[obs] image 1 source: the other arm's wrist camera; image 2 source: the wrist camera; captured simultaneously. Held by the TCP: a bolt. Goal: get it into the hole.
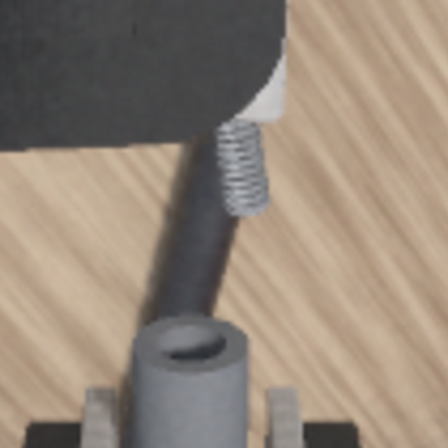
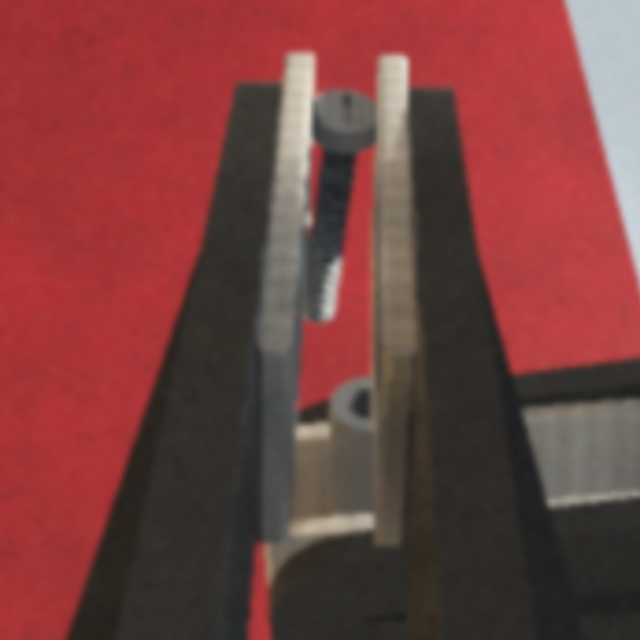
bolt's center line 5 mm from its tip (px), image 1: x=238, y=134
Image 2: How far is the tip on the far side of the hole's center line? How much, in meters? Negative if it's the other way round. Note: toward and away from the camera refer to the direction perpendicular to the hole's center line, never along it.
0.003
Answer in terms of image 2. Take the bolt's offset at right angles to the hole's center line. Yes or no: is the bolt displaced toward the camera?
No
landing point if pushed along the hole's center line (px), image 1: x=245, y=305
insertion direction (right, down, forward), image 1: [0.00, 0.81, 0.58]
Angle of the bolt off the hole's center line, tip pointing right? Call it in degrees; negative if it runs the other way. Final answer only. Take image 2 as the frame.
-5
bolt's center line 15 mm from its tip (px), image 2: x=336, y=175
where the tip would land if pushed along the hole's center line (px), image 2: x=314, y=378
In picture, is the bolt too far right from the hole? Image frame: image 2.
No
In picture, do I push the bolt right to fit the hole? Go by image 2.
Yes
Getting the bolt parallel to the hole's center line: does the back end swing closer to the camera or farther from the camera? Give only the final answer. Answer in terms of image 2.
farther
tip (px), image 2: x=316, y=312
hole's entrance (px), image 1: x=191, y=343
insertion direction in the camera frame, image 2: [-0.05, 0.88, 0.48]
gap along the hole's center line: 0.007 m
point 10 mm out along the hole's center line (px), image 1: x=190, y=197
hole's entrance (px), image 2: x=372, y=403
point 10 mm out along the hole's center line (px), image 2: x=378, y=308
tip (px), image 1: x=247, y=205
